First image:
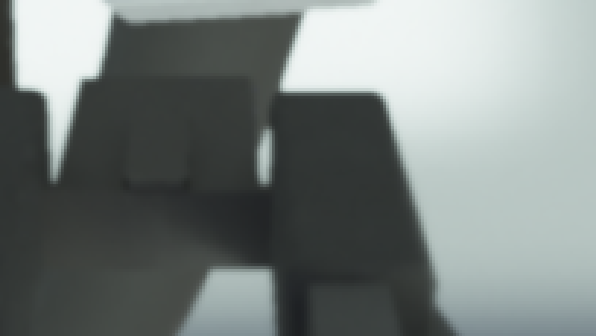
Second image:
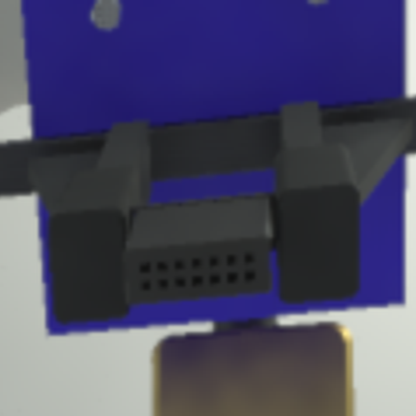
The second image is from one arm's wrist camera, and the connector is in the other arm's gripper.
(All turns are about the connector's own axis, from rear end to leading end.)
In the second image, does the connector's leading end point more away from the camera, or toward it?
toward
